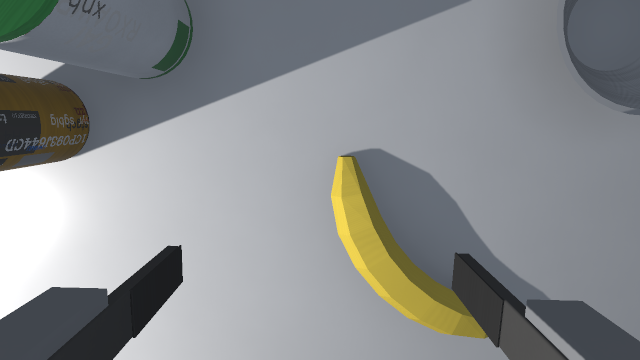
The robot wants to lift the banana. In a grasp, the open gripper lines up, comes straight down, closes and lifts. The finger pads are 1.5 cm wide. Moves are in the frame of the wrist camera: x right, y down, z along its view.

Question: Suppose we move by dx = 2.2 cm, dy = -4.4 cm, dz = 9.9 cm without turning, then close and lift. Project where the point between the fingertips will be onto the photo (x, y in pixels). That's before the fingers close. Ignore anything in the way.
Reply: (351, 165)

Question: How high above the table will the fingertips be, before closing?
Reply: 0.4 cm

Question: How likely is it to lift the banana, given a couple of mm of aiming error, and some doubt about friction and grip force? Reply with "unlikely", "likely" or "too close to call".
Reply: likely
